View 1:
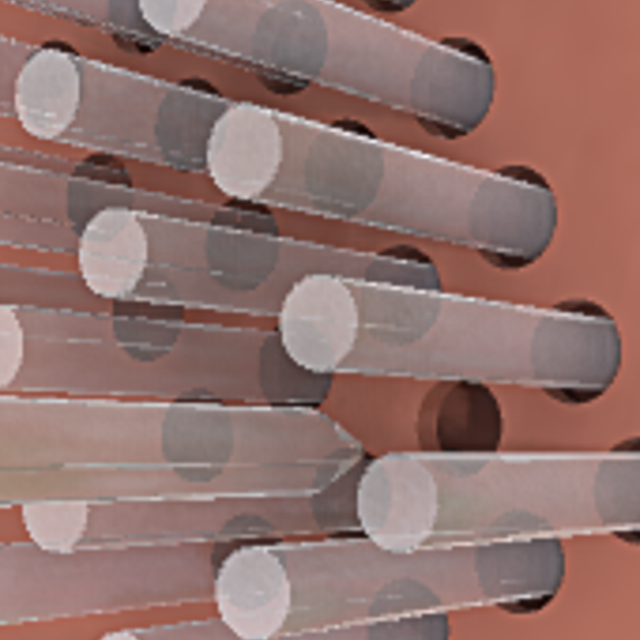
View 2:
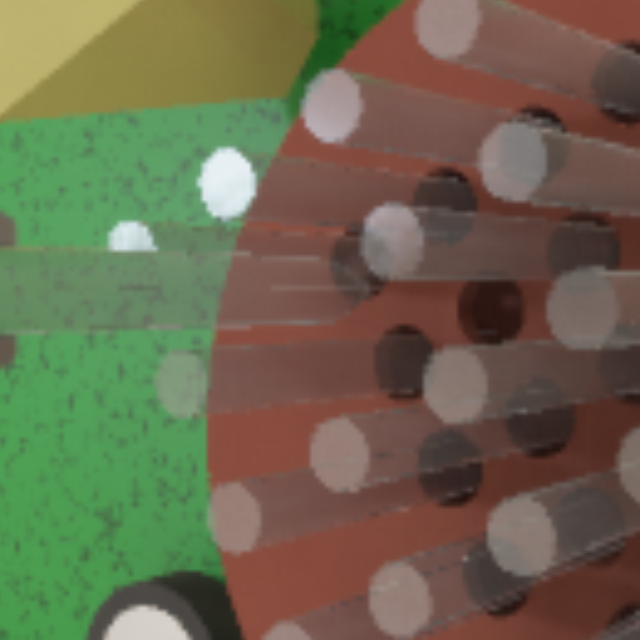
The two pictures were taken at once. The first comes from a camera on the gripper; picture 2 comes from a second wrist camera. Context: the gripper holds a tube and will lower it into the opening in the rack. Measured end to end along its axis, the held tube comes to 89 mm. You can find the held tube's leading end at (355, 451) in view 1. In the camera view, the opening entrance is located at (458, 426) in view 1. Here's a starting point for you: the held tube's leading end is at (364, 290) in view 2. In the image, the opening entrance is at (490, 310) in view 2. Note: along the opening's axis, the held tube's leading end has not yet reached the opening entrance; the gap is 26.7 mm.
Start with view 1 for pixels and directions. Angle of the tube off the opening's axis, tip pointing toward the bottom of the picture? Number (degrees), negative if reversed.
0
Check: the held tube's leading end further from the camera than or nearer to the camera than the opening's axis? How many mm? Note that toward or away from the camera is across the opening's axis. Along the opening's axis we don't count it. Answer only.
nearer, 4.5 mm
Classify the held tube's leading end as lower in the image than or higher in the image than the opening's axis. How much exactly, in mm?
lower, 3.2 mm
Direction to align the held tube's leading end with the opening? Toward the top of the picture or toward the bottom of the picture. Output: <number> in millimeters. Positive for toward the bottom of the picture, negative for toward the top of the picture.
-3.2
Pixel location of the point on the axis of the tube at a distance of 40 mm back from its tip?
(73, 451)
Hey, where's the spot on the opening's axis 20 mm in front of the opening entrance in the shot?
(361, 423)
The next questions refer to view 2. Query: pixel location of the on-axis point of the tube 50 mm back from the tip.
(70, 290)
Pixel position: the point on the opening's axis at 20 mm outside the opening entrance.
(417, 312)
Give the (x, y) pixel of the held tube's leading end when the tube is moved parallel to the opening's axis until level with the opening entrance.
(467, 290)
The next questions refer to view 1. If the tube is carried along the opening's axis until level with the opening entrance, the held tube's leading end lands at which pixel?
(488, 451)
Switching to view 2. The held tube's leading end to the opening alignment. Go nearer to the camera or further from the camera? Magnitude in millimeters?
nearer, 4.4 mm
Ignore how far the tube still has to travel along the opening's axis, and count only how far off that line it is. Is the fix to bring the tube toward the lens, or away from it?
Toward the lens, 4.4 mm.
